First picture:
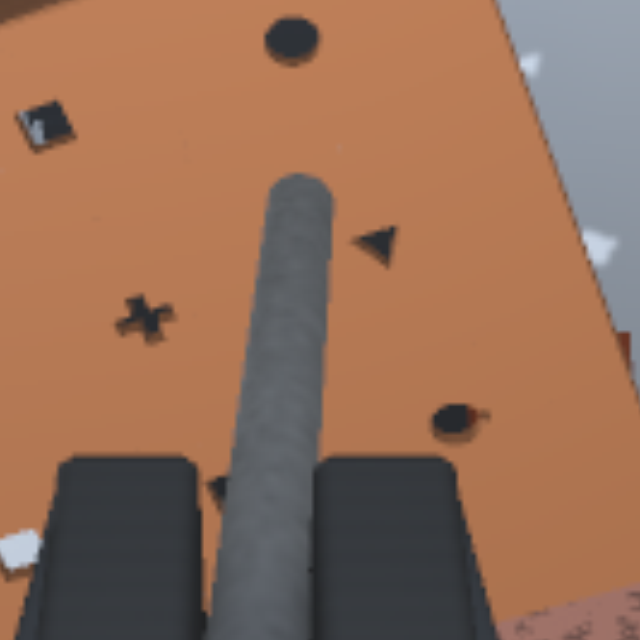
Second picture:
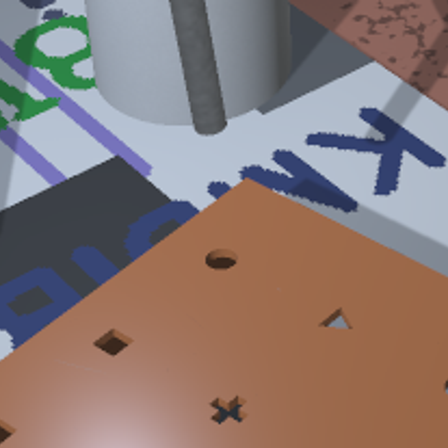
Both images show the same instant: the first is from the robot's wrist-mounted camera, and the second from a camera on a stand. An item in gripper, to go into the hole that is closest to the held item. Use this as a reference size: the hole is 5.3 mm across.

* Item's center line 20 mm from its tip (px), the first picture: (282,382)

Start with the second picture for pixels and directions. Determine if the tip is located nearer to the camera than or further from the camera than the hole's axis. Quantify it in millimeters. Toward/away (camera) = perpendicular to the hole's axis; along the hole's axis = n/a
0.0 mm
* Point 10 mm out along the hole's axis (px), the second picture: (217,209)

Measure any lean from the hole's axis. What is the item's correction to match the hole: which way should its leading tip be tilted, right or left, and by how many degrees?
Left, 5 degrees

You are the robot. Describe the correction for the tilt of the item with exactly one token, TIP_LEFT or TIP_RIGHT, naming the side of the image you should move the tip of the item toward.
TIP_LEFT
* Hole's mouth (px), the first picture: (292,41)
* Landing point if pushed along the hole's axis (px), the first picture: (292,41)
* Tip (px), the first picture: (300,202)
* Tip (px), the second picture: (210,125)
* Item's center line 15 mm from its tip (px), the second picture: (194,41)
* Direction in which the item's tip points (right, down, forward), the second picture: [0.17, 0.66, 0.73]

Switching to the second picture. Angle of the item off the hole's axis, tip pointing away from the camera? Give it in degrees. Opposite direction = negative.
0
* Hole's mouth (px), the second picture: (221,259)
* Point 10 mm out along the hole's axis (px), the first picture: (295,96)
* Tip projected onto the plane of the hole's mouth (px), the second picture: (220,259)

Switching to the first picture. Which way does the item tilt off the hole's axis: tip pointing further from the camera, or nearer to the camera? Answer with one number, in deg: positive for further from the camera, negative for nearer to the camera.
2

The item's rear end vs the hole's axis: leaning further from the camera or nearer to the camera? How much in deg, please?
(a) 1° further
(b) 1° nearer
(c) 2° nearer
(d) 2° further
c

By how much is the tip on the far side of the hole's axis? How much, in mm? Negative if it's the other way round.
-0.1
